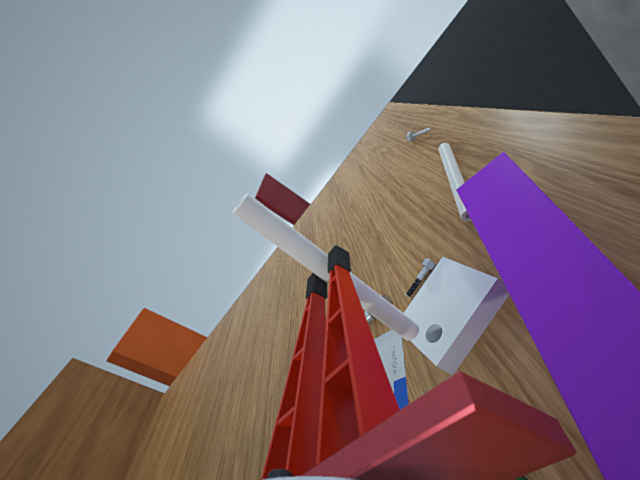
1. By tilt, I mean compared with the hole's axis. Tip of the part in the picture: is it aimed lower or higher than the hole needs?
lower

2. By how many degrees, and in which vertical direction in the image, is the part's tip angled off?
4° down

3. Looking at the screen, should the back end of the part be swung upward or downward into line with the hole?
downward

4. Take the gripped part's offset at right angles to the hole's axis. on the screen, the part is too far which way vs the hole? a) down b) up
a

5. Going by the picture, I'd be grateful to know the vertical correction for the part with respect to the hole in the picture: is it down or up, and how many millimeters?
Up, 6.2 mm

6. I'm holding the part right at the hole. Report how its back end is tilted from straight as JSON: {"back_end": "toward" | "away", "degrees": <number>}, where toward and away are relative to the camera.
{"back_end": "toward", "degrees": 3}

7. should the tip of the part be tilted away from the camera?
no

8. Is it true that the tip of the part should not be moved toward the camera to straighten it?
No

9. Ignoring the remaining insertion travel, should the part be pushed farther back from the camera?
Yes.

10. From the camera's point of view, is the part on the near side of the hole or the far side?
The near side.
